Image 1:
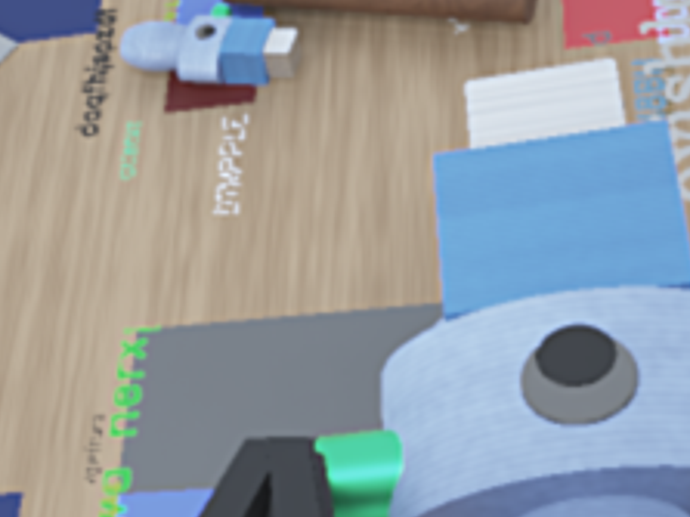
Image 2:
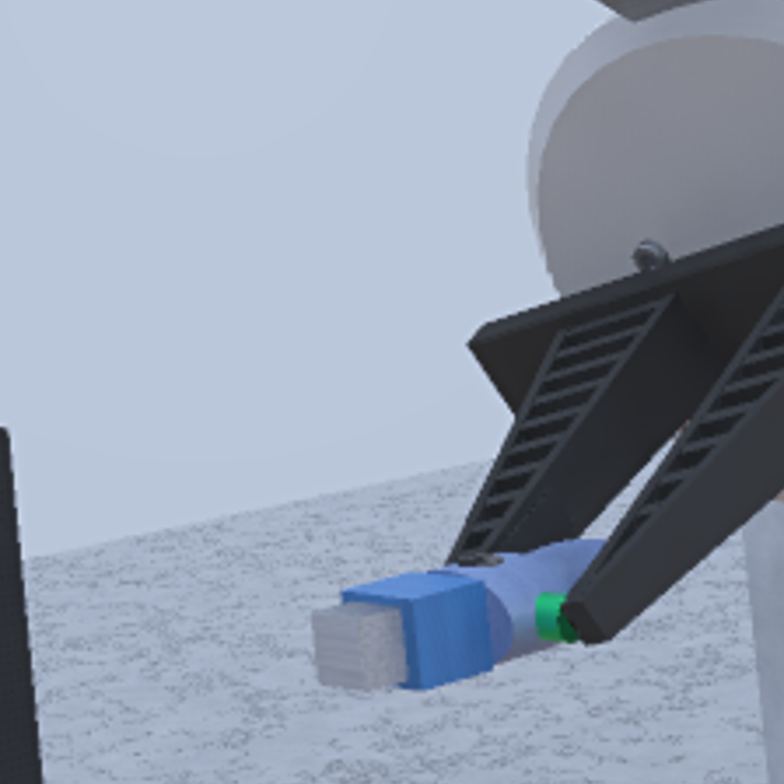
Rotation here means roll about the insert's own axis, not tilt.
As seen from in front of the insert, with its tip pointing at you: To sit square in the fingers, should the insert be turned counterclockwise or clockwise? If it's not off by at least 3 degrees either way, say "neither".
Counterclockwise
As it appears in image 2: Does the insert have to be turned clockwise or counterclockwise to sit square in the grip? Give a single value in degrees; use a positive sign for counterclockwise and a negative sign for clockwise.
+14
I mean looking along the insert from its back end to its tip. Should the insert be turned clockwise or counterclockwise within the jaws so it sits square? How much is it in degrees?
14 degrees clockwise
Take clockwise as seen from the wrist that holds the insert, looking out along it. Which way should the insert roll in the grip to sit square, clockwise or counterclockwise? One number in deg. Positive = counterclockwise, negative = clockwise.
-14
